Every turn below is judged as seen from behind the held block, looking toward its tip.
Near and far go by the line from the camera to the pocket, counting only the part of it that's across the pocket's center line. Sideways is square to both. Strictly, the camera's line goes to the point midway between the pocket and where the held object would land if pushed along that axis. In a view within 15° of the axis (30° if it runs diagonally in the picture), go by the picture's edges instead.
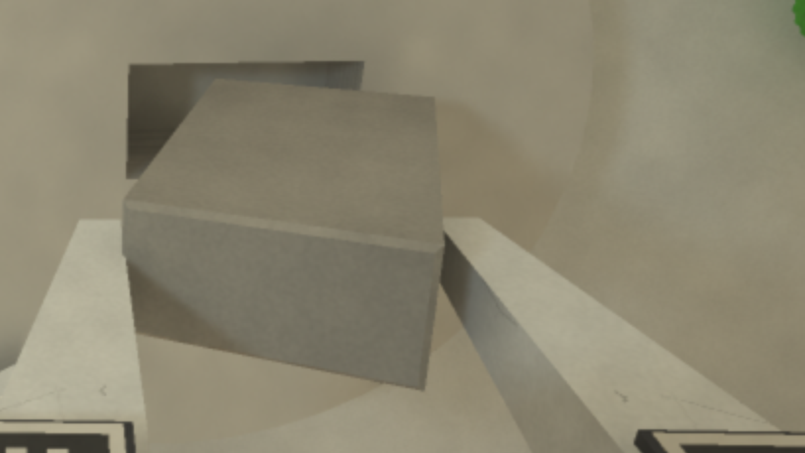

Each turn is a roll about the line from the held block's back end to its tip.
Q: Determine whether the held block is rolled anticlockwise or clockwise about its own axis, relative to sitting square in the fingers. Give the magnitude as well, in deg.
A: clockwise, 1.6°
